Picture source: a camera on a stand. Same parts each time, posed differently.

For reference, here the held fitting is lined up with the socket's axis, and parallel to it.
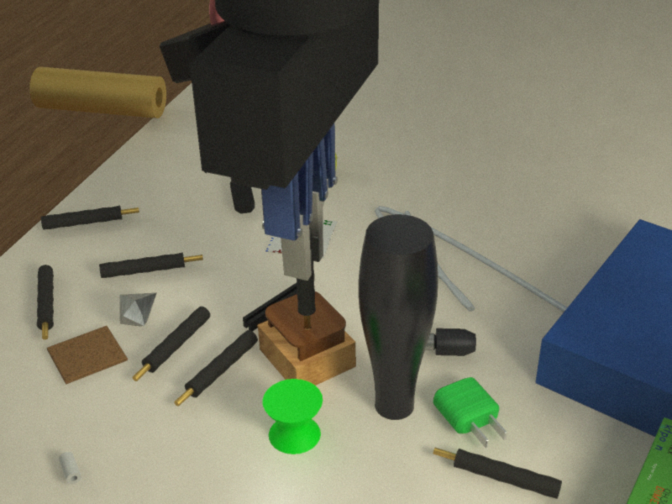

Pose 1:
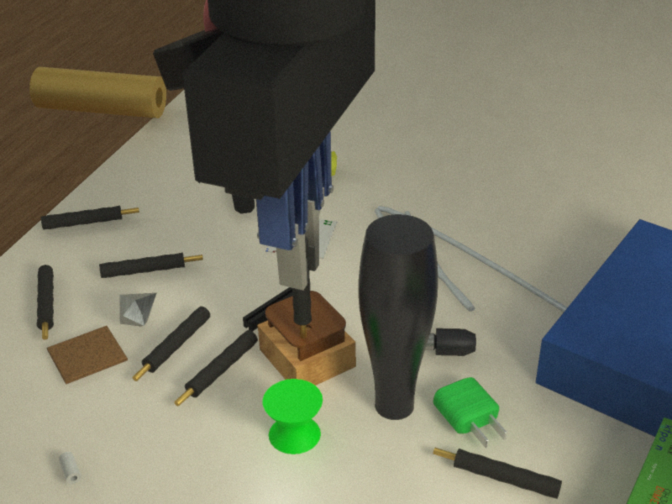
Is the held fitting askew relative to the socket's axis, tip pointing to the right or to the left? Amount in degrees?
0 degrees
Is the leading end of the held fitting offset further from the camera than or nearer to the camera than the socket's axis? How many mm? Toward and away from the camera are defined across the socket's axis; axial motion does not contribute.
nearer, 8.6 mm
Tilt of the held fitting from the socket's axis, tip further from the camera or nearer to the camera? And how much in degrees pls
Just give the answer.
0 degrees
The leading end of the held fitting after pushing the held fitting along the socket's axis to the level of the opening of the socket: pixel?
(303, 337)

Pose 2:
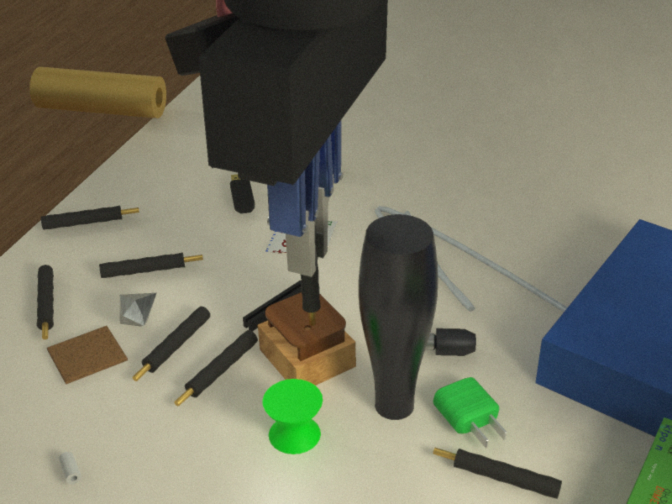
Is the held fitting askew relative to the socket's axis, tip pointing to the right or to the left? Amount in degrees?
right, 1 degree
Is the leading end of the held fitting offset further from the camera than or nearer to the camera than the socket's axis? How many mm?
nearer, 3.5 mm
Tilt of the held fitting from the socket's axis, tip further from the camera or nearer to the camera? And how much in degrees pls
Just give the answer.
nearer, 1 degree
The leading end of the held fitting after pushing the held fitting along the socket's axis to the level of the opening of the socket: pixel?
(312, 331)

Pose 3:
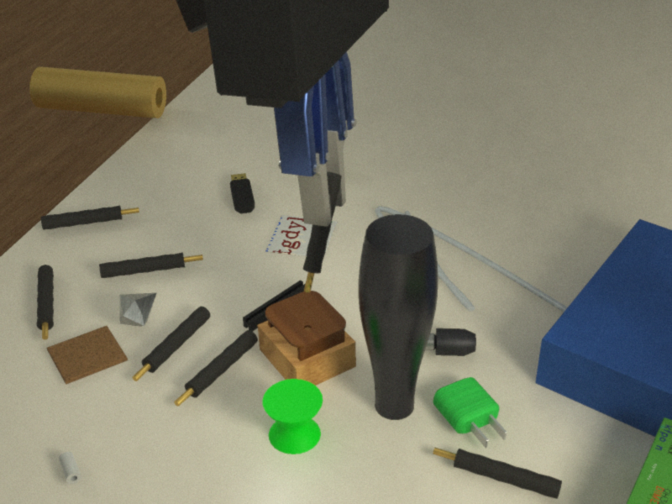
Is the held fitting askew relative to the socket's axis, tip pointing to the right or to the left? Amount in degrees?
left, 14 degrees
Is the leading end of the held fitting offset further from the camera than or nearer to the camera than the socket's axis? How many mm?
nearer, 0.8 mm
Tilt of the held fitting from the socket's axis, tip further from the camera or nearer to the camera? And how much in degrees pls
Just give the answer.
nearer, 21 degrees
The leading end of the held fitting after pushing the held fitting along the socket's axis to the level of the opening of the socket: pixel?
(308, 328)

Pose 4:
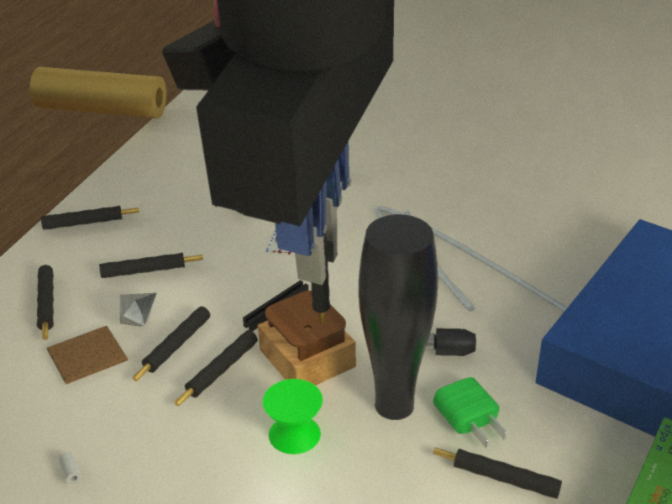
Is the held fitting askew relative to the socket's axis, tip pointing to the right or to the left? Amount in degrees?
right, 1 degree
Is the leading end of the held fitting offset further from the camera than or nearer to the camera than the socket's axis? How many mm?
nearer, 4.0 mm
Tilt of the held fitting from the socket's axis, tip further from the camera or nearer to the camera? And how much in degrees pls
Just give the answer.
further, 9 degrees
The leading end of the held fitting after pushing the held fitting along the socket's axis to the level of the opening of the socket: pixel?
(322, 331)

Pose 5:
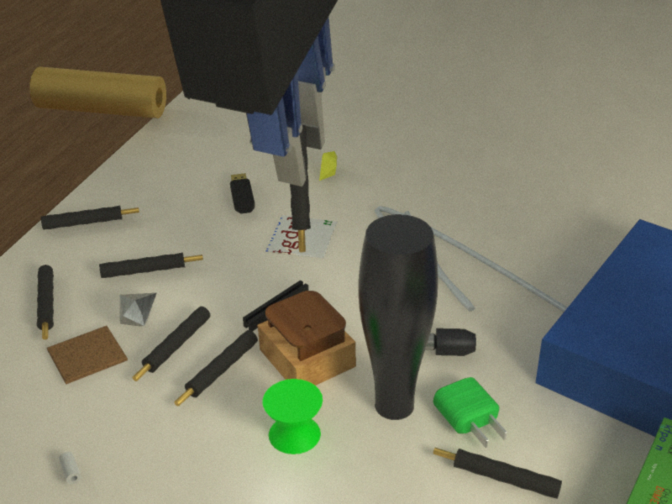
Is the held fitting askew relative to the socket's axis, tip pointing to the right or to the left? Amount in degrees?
0 degrees
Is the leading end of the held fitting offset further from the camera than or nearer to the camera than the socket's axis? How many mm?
nearer, 0.2 mm
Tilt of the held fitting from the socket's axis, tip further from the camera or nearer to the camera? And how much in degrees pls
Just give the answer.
nearer, 28 degrees
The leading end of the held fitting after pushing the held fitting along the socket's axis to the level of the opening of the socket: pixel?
(305, 327)

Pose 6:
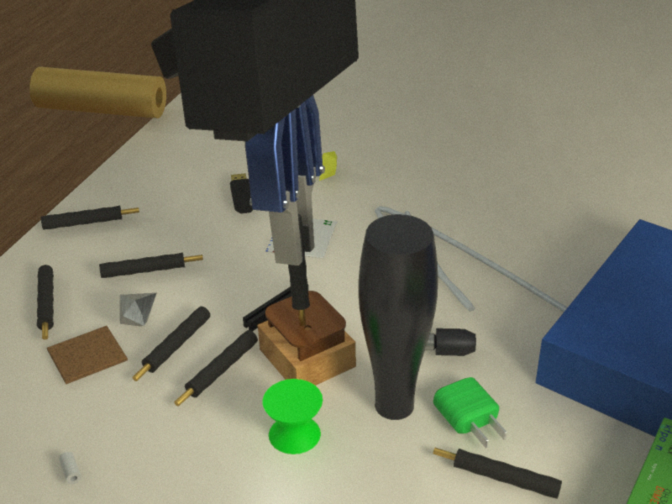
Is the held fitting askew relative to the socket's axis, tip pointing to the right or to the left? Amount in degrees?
right, 2 degrees
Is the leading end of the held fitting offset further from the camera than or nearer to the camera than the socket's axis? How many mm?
further, 1.2 mm
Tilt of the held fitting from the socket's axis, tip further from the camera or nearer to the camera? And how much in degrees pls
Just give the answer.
nearer, 12 degrees
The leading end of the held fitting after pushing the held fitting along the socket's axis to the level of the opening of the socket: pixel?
(302, 326)

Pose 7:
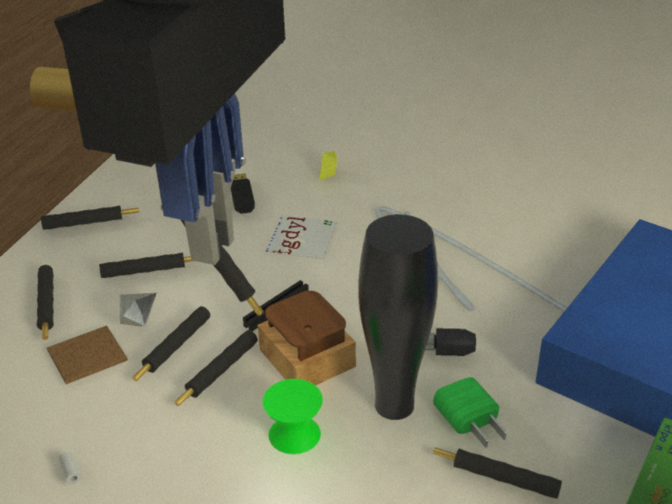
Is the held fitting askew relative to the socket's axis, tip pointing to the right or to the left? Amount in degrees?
right, 30 degrees
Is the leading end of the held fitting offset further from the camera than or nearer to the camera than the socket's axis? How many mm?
nearer, 18.4 mm
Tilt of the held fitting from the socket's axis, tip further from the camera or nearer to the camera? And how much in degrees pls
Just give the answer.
nearer, 16 degrees
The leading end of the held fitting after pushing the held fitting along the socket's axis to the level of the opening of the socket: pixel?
(263, 350)
